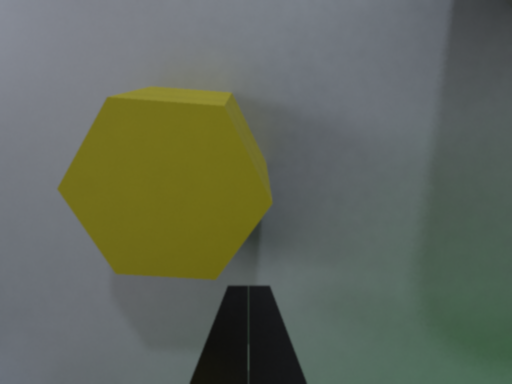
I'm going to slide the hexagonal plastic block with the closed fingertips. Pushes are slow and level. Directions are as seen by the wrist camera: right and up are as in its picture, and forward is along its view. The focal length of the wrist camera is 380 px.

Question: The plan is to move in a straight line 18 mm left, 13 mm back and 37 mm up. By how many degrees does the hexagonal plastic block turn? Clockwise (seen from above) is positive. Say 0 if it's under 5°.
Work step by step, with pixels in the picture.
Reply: The push goes from [248, 296] to [191, 189].
In the picture, it goes mostly up.
The center of mass is at [180, 173].
The push's line passes through the center of mass.
Pushing up, through the center of mass, slides it with almost no turn.
Answer: 0
